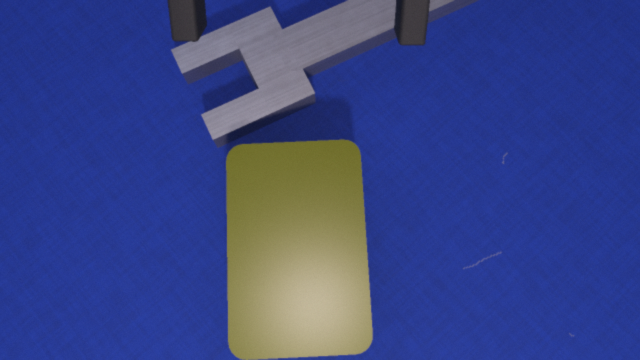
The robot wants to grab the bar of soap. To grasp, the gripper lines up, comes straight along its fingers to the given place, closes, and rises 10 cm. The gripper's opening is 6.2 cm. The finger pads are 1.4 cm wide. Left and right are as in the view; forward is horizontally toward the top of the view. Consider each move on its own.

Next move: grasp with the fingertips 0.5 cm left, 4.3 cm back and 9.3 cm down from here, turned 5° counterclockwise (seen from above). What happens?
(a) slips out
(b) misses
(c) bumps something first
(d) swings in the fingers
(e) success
c

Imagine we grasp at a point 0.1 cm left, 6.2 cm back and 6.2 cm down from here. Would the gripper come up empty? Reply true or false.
false

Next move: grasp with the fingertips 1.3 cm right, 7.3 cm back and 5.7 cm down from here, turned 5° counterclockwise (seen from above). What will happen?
A finger hits the bar of soap on the way in.

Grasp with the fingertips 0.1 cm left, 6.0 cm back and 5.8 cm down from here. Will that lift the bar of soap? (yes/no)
yes

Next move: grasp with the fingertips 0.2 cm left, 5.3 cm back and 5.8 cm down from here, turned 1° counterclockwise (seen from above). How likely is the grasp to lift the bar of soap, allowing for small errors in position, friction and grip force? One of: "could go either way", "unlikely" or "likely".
likely

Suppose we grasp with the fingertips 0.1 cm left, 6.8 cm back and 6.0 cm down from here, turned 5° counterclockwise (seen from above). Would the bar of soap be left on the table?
No
